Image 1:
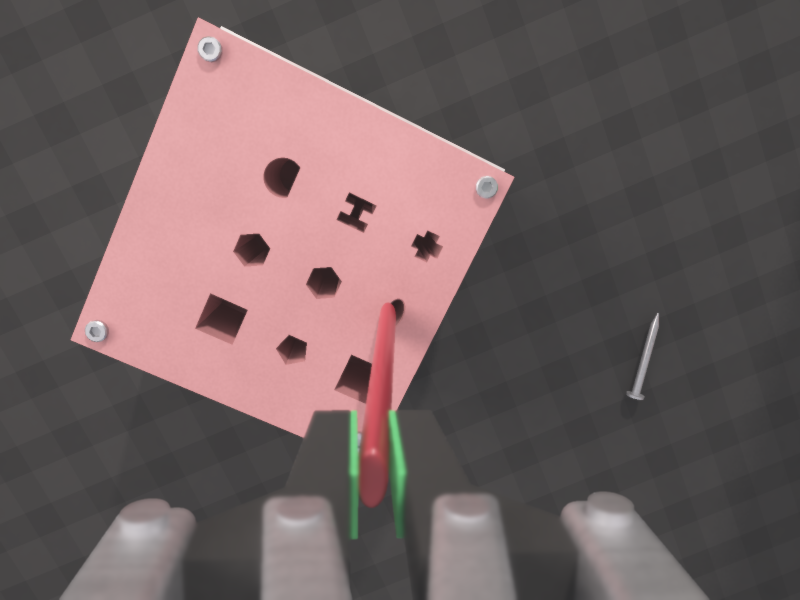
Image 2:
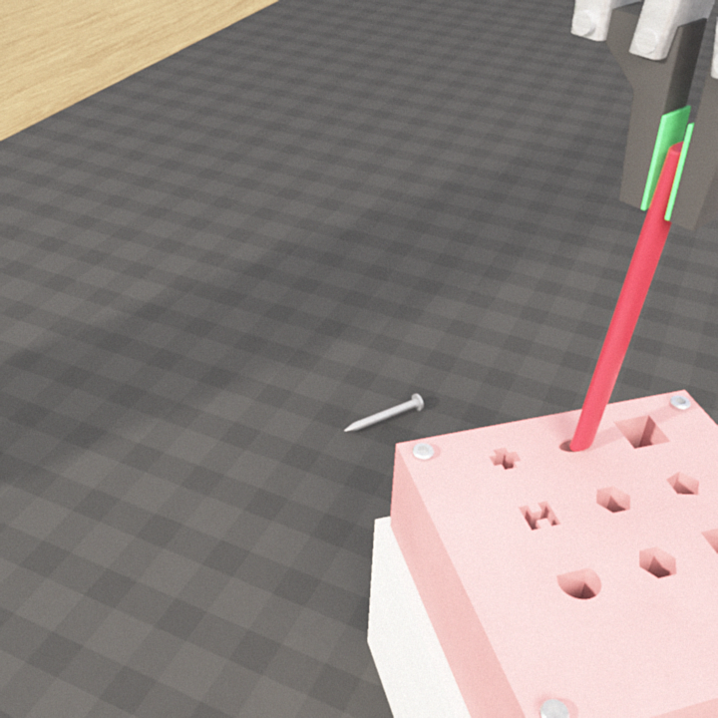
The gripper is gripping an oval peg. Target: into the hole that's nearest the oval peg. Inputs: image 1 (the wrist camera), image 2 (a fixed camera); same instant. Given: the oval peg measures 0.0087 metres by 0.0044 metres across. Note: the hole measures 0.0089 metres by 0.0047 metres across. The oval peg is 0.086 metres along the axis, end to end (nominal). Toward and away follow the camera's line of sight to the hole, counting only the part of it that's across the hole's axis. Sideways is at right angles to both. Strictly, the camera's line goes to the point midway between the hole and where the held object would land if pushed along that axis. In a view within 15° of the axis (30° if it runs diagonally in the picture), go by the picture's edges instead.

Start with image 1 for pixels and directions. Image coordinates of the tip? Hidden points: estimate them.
(387,317)

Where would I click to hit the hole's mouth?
(393,314)

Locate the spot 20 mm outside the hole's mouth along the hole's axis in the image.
(396,334)

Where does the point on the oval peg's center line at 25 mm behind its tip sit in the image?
(384,345)

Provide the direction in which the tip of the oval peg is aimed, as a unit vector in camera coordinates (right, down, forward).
[0.01, -0.23, 0.97]

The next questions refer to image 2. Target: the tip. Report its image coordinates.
(581,444)

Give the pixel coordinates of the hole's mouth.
(574,444)

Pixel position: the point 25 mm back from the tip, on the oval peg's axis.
(606,373)

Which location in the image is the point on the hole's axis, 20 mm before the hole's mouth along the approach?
(589,387)

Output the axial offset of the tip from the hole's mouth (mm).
1.1

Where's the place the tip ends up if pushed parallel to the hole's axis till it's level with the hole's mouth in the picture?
(580,447)

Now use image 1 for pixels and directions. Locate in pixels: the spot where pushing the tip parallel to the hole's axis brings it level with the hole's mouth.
(387,316)

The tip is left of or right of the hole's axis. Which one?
Left

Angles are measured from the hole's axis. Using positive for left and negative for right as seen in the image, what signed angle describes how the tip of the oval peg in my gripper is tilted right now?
-3°

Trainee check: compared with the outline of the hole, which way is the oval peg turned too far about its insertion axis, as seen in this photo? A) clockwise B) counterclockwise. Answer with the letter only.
B

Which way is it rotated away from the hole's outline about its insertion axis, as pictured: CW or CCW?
CCW

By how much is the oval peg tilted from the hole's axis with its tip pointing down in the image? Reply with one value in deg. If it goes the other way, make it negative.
-1
